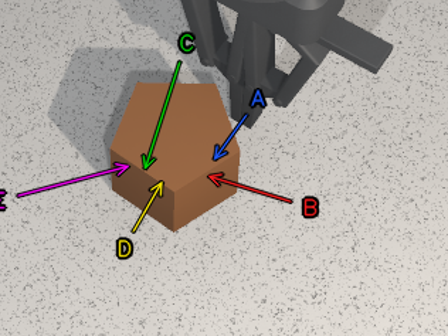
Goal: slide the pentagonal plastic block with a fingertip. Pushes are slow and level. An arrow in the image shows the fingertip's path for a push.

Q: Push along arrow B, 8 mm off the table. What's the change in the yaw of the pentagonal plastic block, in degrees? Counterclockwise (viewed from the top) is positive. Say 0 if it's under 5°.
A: 0
